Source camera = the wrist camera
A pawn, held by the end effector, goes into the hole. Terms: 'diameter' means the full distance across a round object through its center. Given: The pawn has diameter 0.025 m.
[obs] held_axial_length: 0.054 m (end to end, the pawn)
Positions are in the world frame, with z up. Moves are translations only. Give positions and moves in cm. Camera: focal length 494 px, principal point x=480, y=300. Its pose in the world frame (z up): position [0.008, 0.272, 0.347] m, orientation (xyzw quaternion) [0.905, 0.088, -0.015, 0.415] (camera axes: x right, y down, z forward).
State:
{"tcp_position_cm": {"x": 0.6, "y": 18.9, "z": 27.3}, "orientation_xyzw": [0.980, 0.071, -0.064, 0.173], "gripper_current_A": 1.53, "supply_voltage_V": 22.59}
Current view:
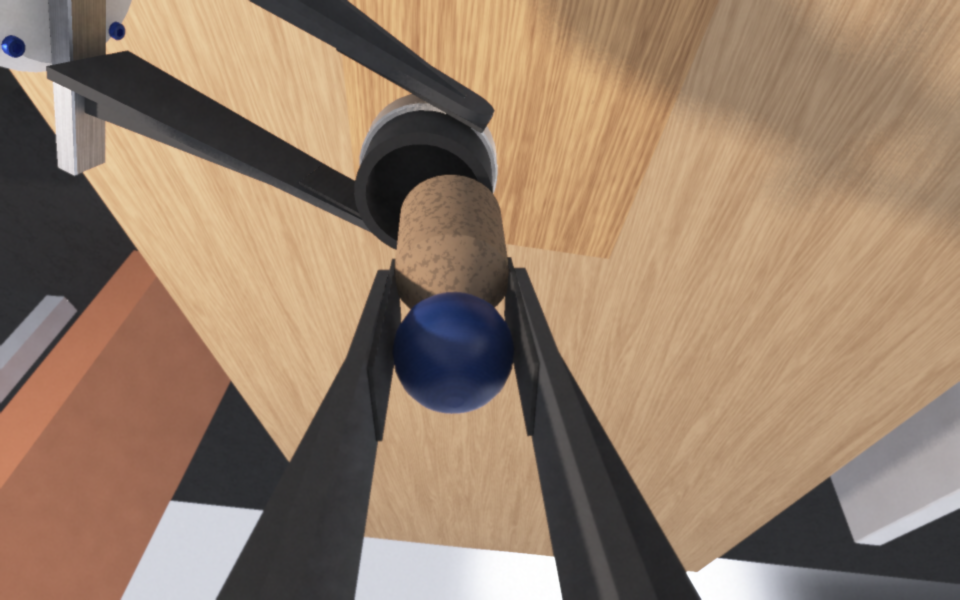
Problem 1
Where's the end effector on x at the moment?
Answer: 0.6
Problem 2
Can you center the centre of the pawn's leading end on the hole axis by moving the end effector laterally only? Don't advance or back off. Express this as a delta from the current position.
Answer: {"x": -0.7, "y": 0.3, "z": 0.0}
